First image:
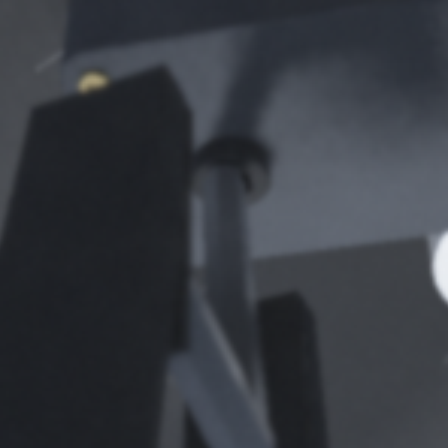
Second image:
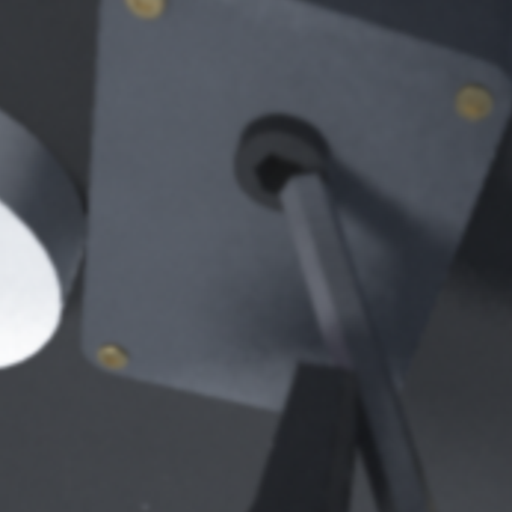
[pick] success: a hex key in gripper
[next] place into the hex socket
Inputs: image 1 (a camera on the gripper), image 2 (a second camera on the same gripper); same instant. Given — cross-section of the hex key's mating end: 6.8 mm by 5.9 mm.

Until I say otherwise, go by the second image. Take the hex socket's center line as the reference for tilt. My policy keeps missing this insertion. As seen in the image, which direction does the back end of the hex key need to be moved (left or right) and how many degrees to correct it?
Left, 21.7 degrees
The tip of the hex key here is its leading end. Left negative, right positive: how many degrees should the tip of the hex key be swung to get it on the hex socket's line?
21.7°
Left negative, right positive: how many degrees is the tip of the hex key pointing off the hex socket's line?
-21.7°
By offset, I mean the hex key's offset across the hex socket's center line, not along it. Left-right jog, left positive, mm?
3 mm
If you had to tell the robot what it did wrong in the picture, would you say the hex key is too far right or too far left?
I'd say it's too far right.
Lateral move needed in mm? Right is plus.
-3 mm
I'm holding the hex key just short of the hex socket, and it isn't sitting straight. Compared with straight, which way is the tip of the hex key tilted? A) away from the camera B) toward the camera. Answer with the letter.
B
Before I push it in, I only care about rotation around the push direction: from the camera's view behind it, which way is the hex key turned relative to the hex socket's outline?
Counterclockwise
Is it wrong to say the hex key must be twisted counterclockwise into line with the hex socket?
Yes
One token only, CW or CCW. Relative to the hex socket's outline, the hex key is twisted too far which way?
CCW
